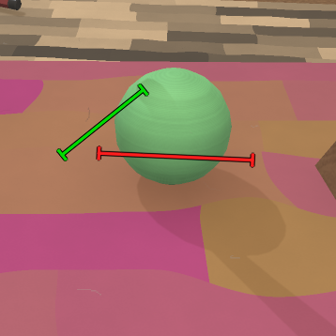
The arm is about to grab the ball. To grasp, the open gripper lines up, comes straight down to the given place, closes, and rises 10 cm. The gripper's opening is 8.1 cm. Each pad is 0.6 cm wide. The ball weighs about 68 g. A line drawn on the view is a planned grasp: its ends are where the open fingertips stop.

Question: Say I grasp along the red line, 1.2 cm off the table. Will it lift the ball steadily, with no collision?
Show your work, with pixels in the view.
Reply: Open fingertips: (98, 153) and (252, 160)
Way in: clear.
The fingers overlap it by 4.8 cm from their tips.
Width at the pads: 6.0 cm
Once gripped, the pads press on it head-on.
Weight: about 68 g
Center of mass: (172, 126), 0.1 cm horizontally from the middle of where it's gripped
The pads can hold that.
Answer: Yes.
